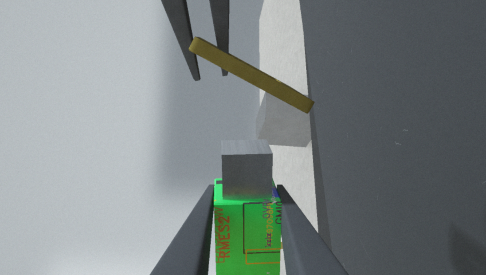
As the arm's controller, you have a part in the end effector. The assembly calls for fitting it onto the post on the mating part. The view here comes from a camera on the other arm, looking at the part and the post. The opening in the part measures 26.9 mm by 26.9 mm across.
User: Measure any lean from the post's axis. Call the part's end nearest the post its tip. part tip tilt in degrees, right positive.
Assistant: -29

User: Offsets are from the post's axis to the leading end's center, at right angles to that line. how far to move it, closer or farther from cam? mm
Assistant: closer, 6 mm

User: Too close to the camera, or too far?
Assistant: Too far.

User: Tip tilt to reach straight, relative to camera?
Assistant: 4° away from the camera.
